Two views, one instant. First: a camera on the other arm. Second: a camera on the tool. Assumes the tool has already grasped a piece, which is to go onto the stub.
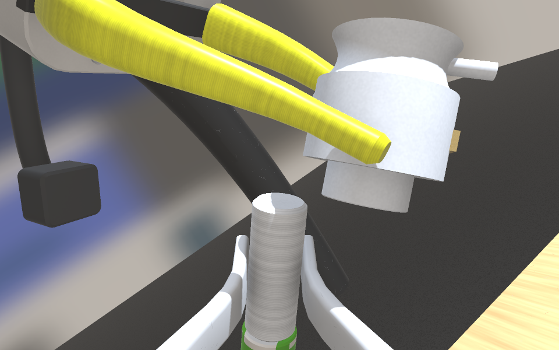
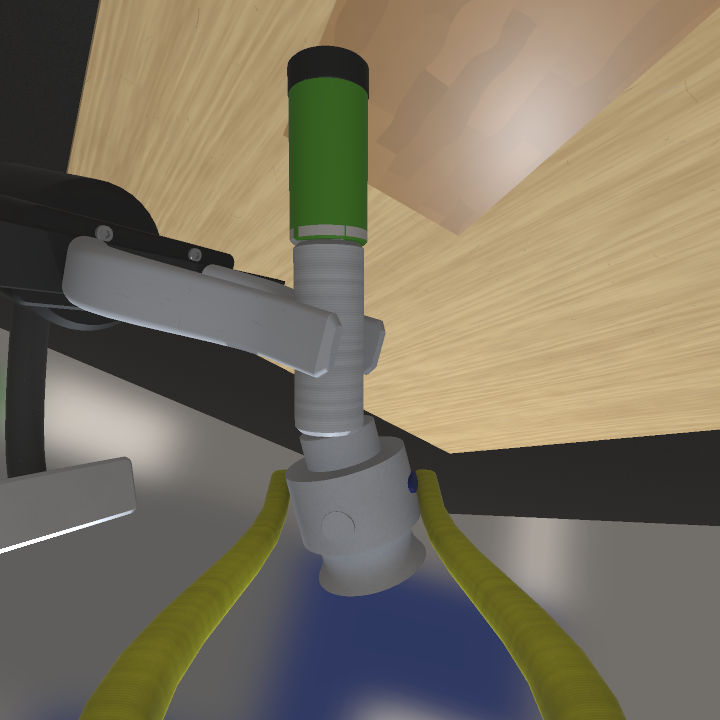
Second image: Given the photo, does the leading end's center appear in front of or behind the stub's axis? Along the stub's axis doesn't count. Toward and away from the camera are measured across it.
behind
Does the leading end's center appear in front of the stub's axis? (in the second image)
no
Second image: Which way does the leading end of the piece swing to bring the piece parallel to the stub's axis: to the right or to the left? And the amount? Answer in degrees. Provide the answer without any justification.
15 degrees right
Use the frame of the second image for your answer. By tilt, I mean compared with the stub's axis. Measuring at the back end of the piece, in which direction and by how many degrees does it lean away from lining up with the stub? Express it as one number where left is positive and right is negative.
-15°
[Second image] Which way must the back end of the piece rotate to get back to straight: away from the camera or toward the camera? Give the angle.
Away from the camera, 2°
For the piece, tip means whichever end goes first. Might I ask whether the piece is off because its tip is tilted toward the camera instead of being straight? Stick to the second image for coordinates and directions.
No
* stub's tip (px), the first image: [280, 200]
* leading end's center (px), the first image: [363, 203]
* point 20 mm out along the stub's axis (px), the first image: [285, 139]
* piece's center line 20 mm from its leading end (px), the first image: [376, 134]
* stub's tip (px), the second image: [329, 429]
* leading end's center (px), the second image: [336, 426]
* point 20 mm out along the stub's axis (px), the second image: [329, 503]
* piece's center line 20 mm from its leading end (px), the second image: [352, 485]
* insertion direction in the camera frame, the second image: [0.00, -1.00, -0.09]
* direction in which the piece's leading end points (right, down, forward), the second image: [-0.25, -0.97, -0.07]
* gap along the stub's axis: 5.7 mm
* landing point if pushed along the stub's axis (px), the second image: [336, 409]
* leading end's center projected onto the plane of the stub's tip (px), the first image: [360, 221]
